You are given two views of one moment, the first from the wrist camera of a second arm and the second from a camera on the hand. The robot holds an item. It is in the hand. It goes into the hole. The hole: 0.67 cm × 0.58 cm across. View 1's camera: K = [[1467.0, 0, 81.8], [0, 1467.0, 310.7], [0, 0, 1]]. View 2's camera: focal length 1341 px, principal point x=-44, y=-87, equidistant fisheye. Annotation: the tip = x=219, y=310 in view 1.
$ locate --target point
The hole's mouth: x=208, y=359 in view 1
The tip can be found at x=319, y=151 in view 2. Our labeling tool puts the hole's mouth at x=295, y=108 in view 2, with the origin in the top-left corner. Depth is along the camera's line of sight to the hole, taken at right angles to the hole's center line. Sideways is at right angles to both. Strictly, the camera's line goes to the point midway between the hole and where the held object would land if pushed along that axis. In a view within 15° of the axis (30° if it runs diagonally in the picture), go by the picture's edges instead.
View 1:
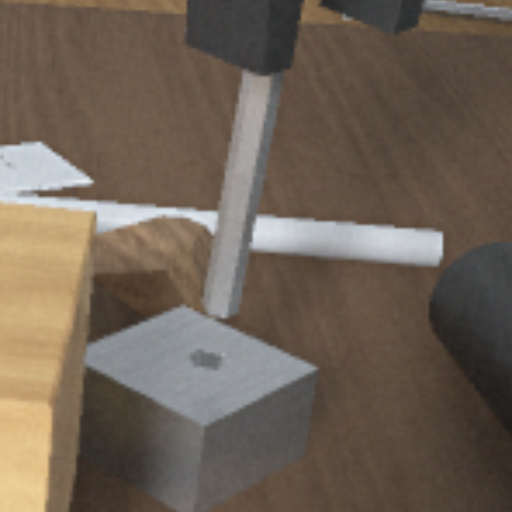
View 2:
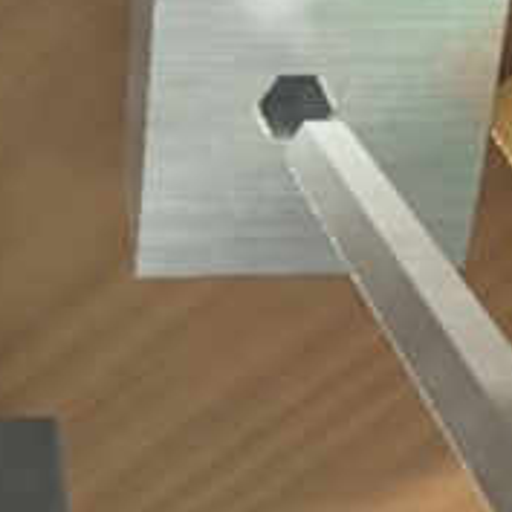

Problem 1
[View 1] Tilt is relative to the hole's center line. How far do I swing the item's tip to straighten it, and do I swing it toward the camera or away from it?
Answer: 4°, toward the camera
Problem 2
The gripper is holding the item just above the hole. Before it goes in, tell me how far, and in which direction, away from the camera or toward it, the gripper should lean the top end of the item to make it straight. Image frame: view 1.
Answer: 4 degrees, away from the camera
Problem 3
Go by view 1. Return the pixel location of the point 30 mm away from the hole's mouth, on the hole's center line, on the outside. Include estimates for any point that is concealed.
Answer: x=230, y=191
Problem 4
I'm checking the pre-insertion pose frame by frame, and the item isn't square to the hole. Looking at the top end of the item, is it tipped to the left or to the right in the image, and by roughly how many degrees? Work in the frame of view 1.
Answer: To the right, about 3°
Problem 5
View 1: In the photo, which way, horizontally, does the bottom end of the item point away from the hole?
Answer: Left
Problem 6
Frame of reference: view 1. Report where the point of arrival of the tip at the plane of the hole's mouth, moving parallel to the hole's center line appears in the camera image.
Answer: x=212, y=361
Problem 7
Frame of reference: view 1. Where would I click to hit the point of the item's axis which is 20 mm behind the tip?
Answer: x=239, y=200
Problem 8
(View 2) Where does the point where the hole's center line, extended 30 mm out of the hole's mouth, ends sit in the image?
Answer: x=384, y=307
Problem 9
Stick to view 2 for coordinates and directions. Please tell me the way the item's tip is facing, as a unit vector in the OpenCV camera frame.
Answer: [0.00, -0.21, 0.98]
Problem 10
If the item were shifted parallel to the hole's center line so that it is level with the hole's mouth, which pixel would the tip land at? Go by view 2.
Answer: x=295, y=100
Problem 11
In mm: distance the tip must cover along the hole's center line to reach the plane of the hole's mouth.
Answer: 9.5 mm
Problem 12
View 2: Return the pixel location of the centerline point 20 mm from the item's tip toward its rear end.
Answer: x=397, y=268
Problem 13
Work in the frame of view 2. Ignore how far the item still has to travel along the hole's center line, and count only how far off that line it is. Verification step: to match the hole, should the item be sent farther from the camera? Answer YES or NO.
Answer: YES
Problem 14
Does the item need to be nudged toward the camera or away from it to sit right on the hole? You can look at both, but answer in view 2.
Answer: Away from it
